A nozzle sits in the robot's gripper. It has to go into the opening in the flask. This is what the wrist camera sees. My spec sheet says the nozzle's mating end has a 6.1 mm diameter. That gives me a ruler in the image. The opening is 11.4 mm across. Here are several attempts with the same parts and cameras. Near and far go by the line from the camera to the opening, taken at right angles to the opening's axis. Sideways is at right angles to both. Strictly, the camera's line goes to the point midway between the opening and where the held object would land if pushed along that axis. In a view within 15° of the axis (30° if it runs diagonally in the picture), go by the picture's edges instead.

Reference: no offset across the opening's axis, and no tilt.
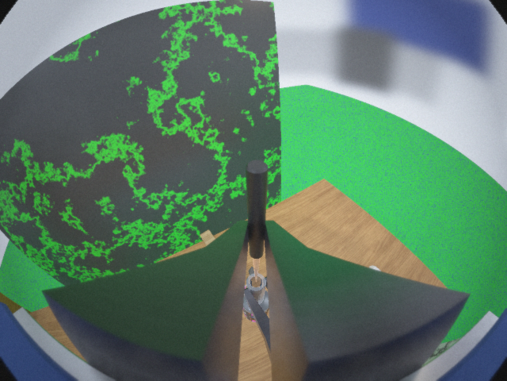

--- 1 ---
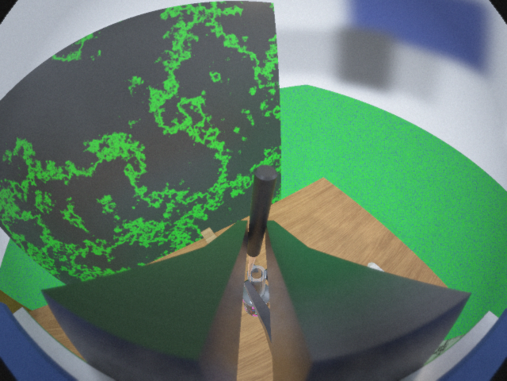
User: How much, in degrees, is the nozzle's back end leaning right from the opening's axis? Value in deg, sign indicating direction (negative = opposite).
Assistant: 5
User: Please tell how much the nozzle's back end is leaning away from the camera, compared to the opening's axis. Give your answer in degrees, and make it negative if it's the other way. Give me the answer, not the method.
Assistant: -4
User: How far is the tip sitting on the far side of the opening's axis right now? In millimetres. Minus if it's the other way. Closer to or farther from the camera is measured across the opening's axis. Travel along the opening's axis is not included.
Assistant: -3.2
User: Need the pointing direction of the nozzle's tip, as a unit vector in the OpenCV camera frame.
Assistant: [-0.08, 0.70, 0.71]
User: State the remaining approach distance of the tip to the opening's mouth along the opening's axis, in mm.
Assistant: 1.1 mm

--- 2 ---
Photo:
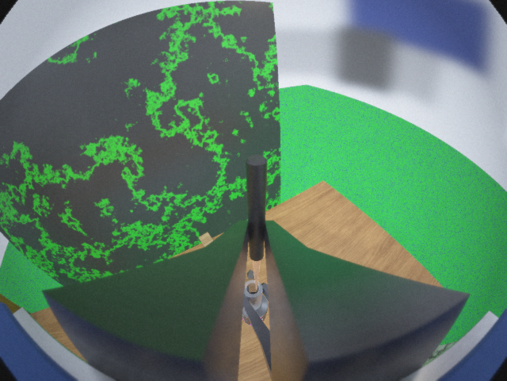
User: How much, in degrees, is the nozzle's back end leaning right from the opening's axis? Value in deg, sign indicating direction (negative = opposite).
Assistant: 0
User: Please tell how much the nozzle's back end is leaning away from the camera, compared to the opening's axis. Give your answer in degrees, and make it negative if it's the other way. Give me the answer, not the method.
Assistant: 6
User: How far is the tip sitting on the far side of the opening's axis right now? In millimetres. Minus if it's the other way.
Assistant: -2.5
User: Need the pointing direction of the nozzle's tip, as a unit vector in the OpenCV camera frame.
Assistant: [0.01, 0.82, 0.57]
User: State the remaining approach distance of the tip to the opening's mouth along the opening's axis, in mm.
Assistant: Can't tell exactly from this far: roughly 0 to 9 mm. A closer look would settle it.

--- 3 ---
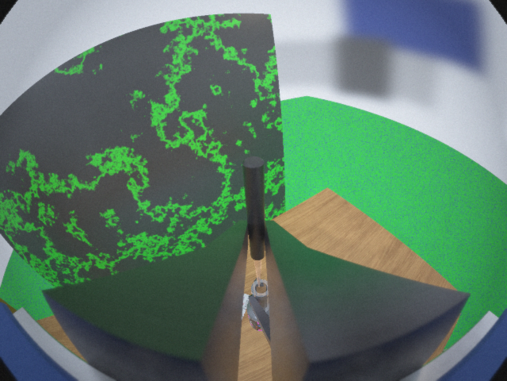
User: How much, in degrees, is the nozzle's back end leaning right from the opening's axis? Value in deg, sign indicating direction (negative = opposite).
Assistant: 0
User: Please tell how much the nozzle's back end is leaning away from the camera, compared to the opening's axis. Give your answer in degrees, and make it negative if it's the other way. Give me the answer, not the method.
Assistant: 0
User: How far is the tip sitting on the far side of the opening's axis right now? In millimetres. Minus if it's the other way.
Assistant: 0.6
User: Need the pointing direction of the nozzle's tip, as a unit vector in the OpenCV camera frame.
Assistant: [0.04, 0.80, 0.60]
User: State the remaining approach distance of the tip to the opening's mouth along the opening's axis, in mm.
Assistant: 1.2 mm

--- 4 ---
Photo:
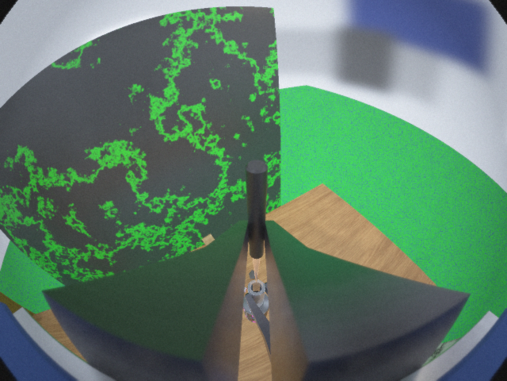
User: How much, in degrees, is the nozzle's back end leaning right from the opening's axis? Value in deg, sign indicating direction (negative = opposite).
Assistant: 0
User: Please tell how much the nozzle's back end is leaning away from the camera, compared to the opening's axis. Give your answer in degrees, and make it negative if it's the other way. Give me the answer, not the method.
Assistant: 0
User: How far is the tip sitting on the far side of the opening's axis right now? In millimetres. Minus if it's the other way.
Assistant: -2.6
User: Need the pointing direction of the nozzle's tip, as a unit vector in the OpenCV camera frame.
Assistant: [0.01, 0.76, 0.65]
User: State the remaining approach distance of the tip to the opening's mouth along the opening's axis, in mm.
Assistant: Can't tell exactly from this far: roughly 7 to 28 mm. A closer look would settle it.

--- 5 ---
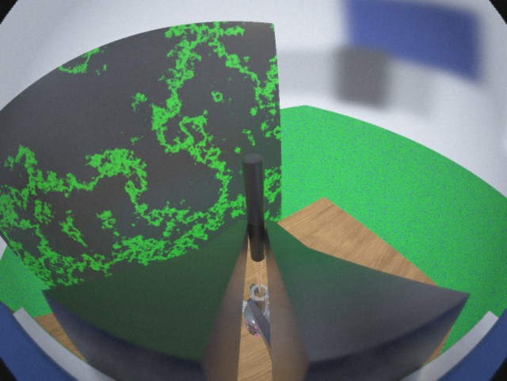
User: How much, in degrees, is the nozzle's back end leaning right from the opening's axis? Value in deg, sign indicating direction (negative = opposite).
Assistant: -3
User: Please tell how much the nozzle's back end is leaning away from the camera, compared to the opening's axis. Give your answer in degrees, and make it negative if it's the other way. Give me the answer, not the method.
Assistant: 2
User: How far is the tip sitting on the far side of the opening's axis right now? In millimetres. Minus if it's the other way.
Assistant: -3.0
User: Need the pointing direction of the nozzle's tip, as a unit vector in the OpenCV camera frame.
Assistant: [0.05, 0.84, 0.54]
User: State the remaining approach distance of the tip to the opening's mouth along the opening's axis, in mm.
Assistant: 6.9 mm

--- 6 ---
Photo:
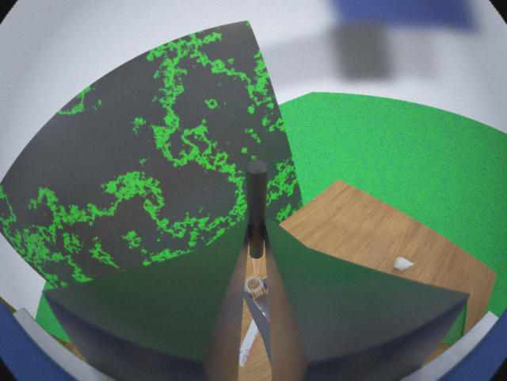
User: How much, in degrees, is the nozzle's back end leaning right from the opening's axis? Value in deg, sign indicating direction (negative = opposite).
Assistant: 10
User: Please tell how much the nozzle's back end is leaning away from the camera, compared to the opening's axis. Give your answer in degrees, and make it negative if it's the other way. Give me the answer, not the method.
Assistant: -11
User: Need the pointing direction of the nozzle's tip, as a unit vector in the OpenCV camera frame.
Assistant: [0.01, 0.76, 0.65]
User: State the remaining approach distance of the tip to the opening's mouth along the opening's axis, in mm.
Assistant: 2.8 mm

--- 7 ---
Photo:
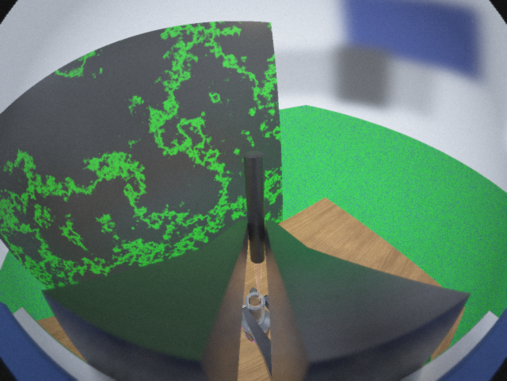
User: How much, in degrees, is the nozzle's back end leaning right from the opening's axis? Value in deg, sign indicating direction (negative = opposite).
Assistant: -1
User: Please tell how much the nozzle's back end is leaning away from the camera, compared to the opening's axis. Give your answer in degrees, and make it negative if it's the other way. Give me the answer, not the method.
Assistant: 7
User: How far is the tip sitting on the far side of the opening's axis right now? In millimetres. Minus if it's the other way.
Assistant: -0.2
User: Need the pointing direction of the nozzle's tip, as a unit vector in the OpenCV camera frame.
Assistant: [0.04, 0.89, 0.46]
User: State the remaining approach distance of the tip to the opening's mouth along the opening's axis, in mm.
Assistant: 4.8 mm
